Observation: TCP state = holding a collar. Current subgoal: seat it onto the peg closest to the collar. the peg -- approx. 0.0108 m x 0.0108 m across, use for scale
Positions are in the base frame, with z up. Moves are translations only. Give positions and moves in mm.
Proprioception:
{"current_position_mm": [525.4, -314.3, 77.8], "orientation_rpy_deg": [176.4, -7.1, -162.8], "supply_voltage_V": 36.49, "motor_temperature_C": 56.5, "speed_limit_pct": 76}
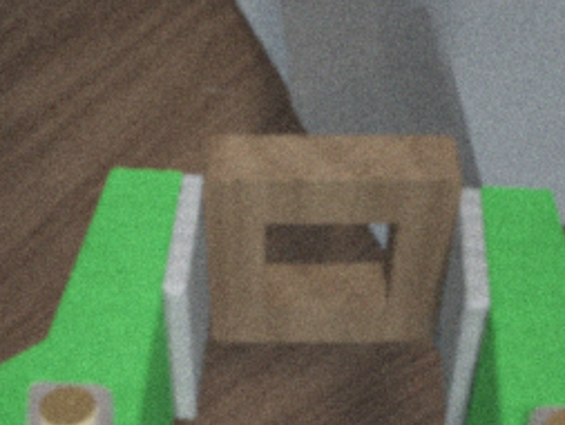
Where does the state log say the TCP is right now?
[525.4, -314.3, 77.8]
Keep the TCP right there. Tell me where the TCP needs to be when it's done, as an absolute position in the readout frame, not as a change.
[525.4, -314.3, 77.8]
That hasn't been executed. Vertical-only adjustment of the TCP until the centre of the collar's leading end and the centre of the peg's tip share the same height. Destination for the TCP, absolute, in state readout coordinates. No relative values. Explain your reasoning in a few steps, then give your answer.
Now at [525.4, -314.3, 77.8]
Move by [0.0, 0.0, -7.0]
x: 525.4 + 0.0 = 525.4
y: -314.3 + 0.0 = -314.3
z: 77.8 - 7.0 = 70.8
So: [525.4, -314.3, 70.8]
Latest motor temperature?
56.5 C
